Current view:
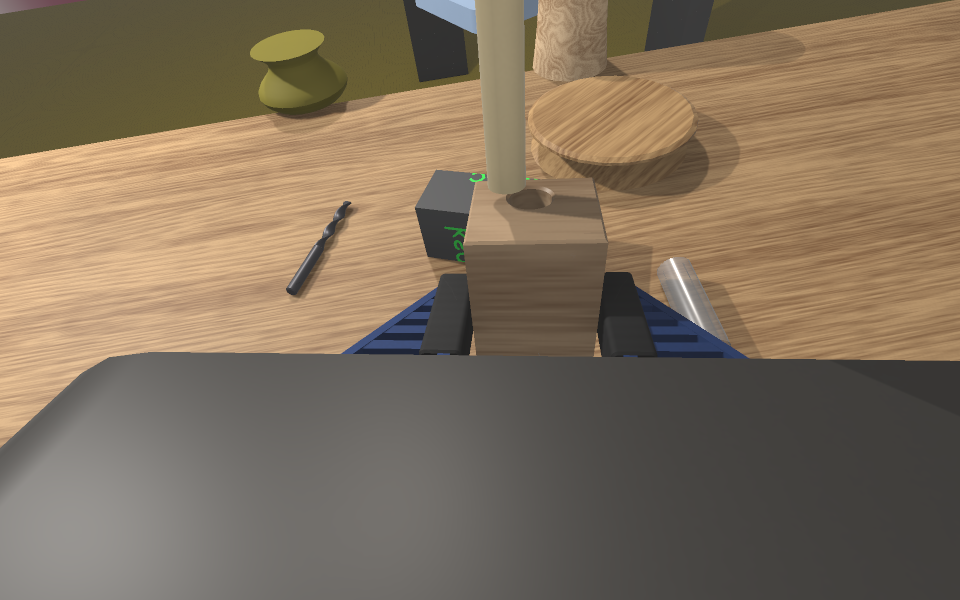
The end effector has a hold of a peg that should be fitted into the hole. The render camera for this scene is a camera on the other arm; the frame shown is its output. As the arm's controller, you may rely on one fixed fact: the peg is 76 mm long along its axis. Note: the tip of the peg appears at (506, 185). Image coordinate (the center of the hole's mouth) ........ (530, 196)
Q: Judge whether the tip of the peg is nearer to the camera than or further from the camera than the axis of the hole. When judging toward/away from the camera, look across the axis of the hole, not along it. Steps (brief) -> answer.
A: Tip at (506, 185), hole at (530, 196)
Gap along the axis ≈ 3.7 mm
Pushed straight in, it lands at (507, 199)
Its miss has a component of 1.8 px nearer to the camera
Scale that way ≈ 2.15 px/mm
Offset = 1.8 / 2.15 = 0.8 mm
Answer: Nearer
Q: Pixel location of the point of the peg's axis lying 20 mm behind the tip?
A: (503, 91)
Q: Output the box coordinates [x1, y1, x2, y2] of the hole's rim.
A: [508, 186, 552, 208]
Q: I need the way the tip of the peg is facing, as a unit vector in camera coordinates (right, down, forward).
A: [0.08, 0.75, 0.66]
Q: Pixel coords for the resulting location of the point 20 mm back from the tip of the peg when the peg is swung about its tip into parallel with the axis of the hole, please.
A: (503, 91)
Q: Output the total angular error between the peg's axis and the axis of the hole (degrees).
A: 0
